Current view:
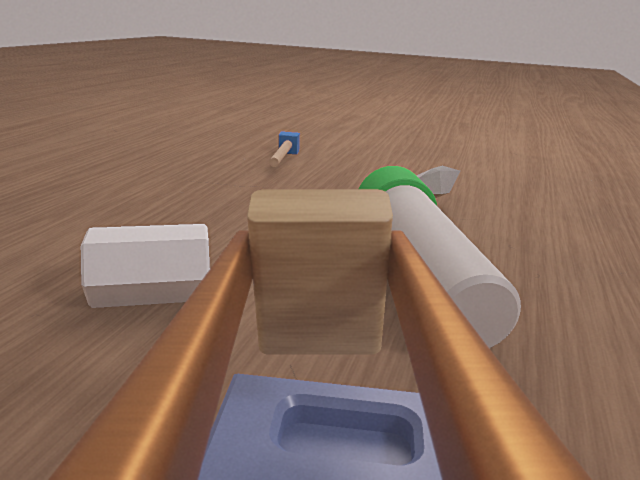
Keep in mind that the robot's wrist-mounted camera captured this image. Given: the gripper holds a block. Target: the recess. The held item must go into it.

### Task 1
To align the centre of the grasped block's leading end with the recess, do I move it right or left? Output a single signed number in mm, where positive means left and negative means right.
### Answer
-8.0
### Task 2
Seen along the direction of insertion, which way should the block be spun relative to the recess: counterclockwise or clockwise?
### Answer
It should be spun clockwise.
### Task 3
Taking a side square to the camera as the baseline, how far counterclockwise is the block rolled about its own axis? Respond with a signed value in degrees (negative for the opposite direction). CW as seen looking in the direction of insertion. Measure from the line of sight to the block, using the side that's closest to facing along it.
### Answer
0
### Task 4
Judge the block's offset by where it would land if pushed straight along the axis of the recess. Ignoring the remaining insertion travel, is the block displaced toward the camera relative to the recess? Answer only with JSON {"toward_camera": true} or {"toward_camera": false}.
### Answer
{"toward_camera": false}
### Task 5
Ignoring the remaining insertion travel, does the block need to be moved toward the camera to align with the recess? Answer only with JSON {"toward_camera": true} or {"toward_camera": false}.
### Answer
{"toward_camera": true}
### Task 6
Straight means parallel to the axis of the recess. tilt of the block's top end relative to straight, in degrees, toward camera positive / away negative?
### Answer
+12°
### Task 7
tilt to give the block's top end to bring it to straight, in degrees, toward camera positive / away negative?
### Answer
-12°
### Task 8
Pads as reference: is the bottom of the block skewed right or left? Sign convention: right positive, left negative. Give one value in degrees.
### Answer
0
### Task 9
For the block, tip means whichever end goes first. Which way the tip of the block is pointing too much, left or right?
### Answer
It points too much to the right.
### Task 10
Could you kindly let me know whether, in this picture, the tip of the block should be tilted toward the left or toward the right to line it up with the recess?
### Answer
The tip should be tilted toward the left.
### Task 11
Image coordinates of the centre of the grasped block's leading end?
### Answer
(319, 335)
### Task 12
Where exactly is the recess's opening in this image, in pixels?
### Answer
(347, 426)
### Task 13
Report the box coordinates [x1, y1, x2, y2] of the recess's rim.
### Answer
[274, 396, 416, 461]
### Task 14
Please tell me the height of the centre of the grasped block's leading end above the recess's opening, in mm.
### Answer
23.3 mm
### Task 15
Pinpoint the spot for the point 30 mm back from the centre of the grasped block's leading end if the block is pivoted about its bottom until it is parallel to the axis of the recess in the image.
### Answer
(326, 215)
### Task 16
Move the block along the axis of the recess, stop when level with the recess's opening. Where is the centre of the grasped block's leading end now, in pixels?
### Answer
(315, 415)
